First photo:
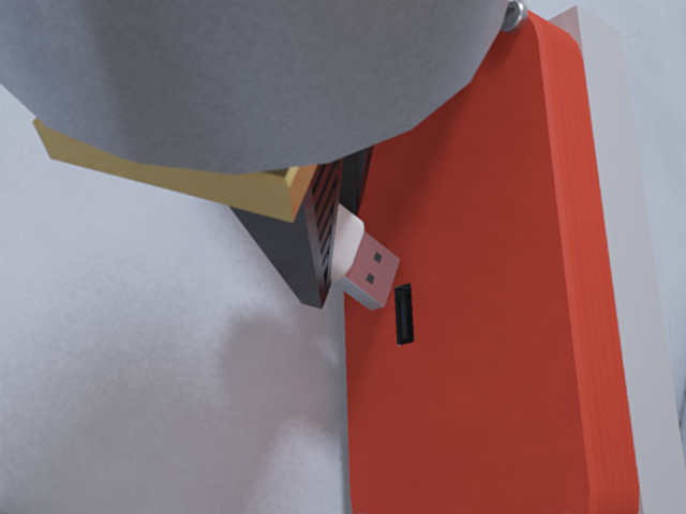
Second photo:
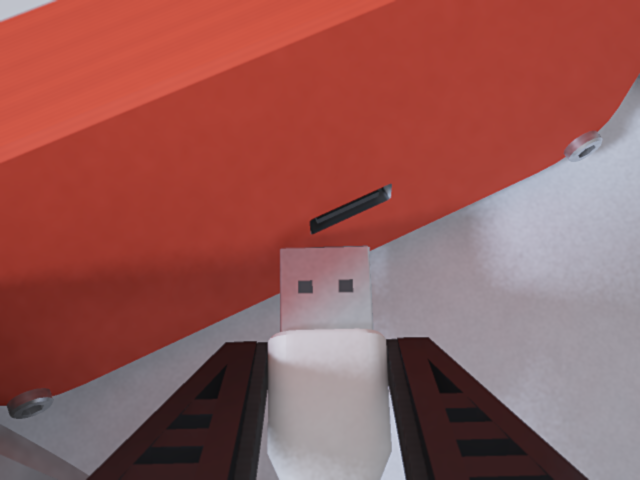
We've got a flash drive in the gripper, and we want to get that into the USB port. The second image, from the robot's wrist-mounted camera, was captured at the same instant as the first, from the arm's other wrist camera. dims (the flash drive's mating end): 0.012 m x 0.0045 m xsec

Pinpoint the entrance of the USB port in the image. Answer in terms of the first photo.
[403, 314]

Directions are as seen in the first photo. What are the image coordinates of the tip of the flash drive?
[386, 285]

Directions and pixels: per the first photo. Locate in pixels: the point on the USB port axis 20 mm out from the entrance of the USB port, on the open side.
[329, 302]

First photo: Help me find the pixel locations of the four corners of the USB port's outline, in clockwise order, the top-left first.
[393, 287], [411, 282], [414, 342], [396, 346]

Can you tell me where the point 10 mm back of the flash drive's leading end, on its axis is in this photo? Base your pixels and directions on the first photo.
[351, 259]

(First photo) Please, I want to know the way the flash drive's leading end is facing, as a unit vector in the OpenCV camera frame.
[0.72, 0.54, 0.44]

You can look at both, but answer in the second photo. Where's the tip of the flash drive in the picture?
[324, 252]

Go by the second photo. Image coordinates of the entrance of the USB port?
[351, 209]

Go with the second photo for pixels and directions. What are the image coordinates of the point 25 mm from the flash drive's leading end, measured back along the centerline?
[329, 440]

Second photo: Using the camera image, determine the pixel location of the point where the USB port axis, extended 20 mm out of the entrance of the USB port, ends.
[421, 334]

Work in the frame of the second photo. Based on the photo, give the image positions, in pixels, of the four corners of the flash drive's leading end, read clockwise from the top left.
[279, 247], [369, 244], [367, 257], [281, 259]

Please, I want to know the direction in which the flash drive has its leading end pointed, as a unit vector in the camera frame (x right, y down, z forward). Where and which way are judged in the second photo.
[-0.02, -0.92, 0.38]

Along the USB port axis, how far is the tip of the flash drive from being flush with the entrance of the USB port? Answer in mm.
4 mm

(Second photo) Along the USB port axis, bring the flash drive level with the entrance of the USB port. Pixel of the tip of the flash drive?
[312, 229]

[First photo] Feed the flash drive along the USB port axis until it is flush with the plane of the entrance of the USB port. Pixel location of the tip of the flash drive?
[399, 287]

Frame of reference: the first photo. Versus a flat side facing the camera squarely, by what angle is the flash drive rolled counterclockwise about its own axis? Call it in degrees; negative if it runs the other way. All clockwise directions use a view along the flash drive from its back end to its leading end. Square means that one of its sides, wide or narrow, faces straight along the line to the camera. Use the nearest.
+34.8

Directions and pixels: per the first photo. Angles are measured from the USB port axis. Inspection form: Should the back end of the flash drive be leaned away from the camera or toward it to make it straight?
The back end should be leaned 9.3° toward the camera.

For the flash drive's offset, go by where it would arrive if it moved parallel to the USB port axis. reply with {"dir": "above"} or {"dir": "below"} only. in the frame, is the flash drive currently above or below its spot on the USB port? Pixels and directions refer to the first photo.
{"dir": "above"}

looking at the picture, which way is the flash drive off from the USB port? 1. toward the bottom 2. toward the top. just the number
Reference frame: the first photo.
2

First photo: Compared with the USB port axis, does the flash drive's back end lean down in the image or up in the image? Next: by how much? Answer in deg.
up, 23.1°

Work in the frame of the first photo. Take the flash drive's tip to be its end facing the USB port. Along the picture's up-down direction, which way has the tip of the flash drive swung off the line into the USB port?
Downward

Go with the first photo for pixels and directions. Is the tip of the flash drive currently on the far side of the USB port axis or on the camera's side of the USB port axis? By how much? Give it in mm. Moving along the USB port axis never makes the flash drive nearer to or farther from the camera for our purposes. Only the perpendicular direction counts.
far side, 3 mm
